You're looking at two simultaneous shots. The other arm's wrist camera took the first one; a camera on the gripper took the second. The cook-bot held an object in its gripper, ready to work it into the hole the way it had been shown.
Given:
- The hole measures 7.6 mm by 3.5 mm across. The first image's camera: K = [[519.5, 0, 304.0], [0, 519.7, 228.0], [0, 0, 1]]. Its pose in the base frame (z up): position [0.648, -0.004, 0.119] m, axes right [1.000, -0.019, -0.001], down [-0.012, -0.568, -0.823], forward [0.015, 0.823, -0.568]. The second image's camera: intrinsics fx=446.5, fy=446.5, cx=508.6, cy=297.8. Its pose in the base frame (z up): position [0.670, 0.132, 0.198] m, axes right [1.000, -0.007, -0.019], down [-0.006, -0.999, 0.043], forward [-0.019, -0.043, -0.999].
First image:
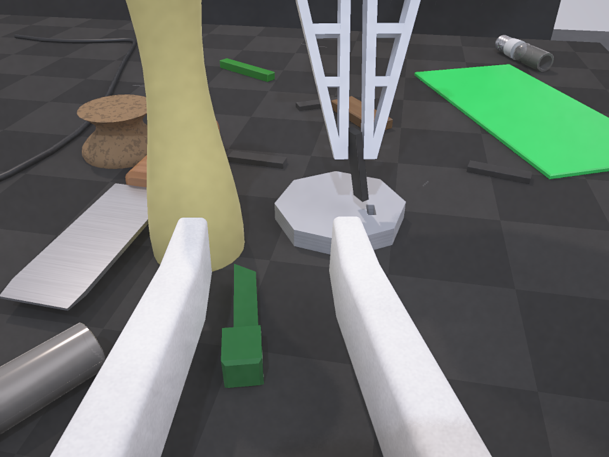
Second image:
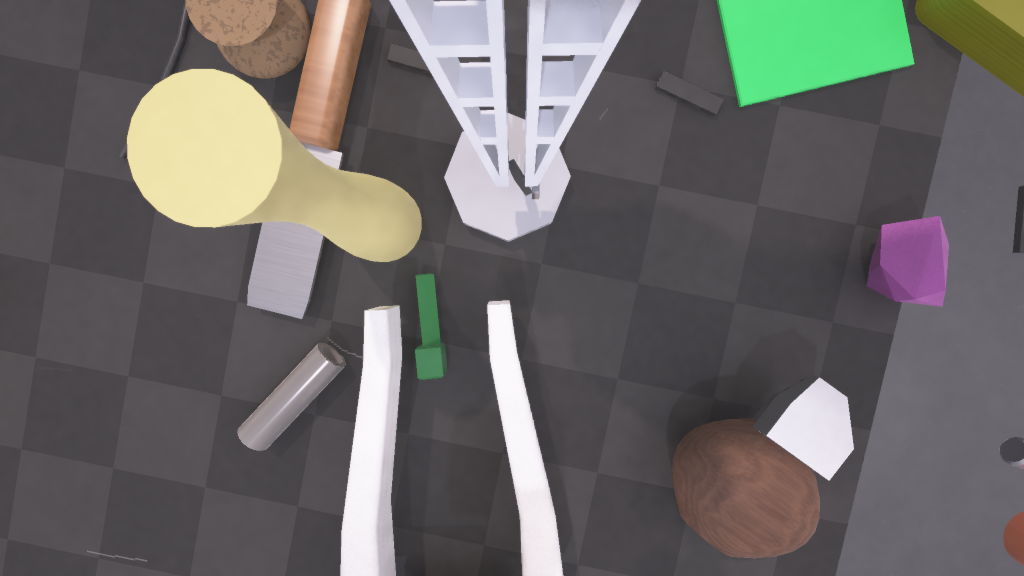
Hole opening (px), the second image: (535, 189)
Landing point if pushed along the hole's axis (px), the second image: (525, 189)
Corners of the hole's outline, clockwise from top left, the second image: (531, 180), (539, 180), (539, 198), (531, 199)
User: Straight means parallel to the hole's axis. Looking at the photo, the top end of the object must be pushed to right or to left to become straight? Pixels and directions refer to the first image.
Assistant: right
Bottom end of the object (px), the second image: (525, 186)
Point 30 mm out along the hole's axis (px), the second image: (538, 173)
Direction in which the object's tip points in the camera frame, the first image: [0.16, 0.81, 0.56]
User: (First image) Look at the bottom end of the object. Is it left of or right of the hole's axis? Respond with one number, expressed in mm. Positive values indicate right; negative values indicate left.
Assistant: -4.3
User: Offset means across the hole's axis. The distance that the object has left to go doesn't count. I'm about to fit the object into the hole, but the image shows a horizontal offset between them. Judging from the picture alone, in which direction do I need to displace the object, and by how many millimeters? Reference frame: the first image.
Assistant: Right, 4.3 mm.
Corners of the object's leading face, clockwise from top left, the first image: (353, 194), (359, 192), (369, 199), (362, 202)
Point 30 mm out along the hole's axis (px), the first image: (376, 140)
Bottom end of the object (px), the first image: (361, 197)
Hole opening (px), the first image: (371, 209)
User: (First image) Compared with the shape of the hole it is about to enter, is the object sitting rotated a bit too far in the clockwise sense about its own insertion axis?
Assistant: No
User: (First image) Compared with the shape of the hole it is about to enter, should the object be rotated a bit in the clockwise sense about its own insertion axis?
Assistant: Yes
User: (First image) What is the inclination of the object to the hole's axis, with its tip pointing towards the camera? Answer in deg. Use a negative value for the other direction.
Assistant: -1
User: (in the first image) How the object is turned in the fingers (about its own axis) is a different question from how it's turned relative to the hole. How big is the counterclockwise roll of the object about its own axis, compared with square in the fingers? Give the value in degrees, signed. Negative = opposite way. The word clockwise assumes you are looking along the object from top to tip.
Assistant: +25
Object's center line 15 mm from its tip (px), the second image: (520, 178)
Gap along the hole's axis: 5.8 mm
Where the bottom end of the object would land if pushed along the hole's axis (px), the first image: (360, 209)
